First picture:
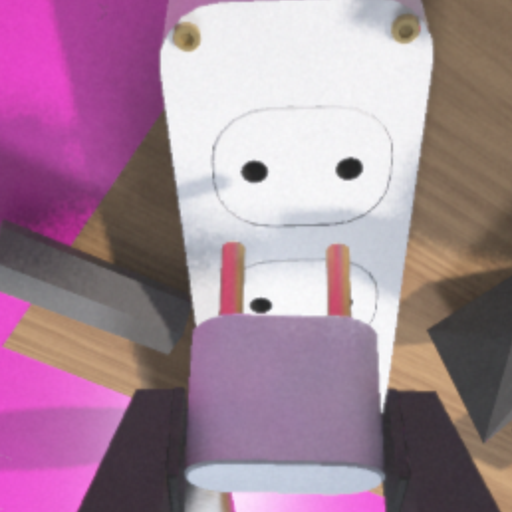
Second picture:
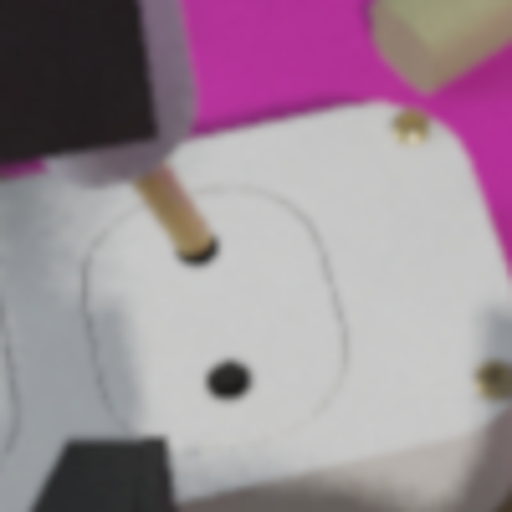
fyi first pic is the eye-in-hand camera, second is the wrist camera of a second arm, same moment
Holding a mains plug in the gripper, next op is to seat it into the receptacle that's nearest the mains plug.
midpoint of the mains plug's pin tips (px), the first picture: (285, 247)
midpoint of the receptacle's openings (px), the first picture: (301, 170)
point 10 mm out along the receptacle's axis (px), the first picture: (303, 202)
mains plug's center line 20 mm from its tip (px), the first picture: (285, 344)
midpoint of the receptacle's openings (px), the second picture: (213, 312)
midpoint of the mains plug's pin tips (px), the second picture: (181, 167)
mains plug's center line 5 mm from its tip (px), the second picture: (163, 139)
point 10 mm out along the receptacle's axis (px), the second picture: (203, 263)
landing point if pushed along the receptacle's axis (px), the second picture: (206, 287)
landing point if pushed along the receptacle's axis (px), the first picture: (283, 171)

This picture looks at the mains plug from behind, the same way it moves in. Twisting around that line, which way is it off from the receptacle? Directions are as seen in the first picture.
Clockwise.

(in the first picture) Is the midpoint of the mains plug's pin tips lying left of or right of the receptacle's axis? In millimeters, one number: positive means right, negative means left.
-3.7

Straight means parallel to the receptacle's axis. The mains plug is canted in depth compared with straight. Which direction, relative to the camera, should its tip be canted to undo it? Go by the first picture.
Away from the camera

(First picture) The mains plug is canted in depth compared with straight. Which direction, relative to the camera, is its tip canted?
Toward the camera

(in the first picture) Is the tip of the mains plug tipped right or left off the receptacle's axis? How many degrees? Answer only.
2.1° right
